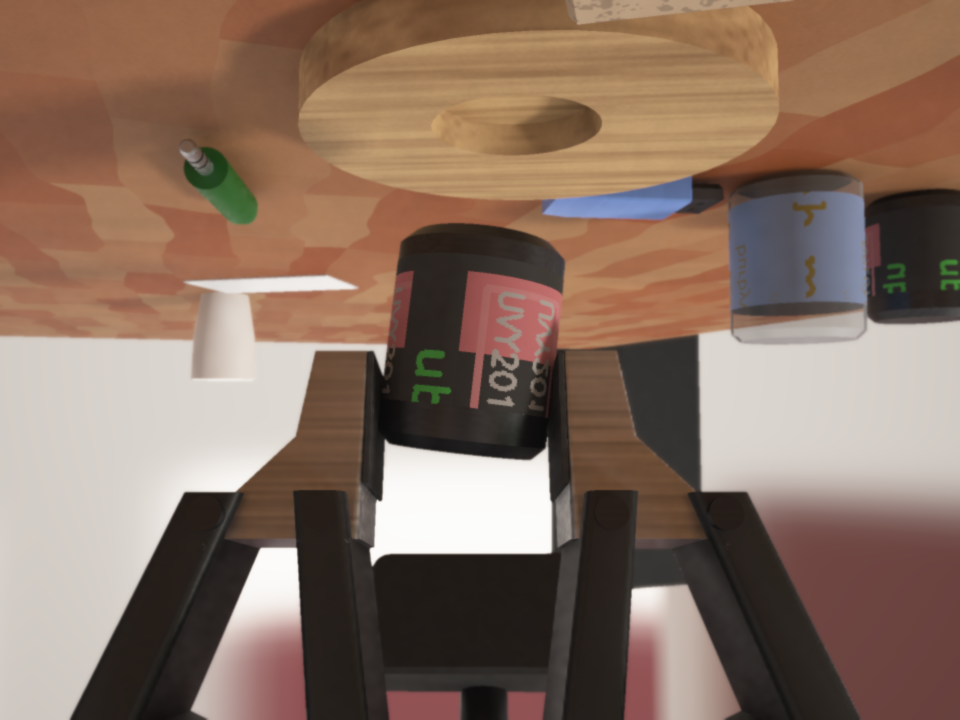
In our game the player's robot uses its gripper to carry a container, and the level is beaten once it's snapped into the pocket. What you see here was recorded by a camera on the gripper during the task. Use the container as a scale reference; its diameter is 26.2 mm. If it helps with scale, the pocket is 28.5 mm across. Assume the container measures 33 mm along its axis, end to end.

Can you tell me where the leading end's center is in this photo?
x=483, y=243
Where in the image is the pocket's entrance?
x=516, y=128
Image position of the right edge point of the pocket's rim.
x=601, y=127
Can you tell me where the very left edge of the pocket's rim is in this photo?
x=431, y=129
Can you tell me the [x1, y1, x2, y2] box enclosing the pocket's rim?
[431, 94, 602, 155]
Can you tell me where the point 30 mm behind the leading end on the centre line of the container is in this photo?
x=462, y=432
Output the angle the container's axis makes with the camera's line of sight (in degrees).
76°
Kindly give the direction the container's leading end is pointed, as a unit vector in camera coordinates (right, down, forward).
[0.11, -0.99, 0.10]
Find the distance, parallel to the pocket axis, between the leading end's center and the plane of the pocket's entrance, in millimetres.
20.6 mm
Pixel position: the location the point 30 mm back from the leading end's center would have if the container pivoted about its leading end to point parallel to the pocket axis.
x=484, y=433
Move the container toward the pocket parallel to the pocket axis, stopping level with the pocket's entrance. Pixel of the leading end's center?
x=483, y=115
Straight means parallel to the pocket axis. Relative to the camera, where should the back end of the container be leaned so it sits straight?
Away from the camera
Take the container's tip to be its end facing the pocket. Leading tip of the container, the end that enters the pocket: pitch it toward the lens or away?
Toward the lens
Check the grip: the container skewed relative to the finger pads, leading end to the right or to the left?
right
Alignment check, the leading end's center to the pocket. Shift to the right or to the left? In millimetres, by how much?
right, 5.3 mm
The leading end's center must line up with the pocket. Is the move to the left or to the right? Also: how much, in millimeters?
right, 5.3 mm
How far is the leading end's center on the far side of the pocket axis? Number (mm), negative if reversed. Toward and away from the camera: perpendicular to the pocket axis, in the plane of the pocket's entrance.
-5.8
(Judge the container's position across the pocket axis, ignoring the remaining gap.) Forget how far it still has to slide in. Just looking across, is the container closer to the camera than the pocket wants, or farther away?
closer
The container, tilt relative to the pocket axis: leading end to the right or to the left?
right
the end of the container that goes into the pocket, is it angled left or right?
right
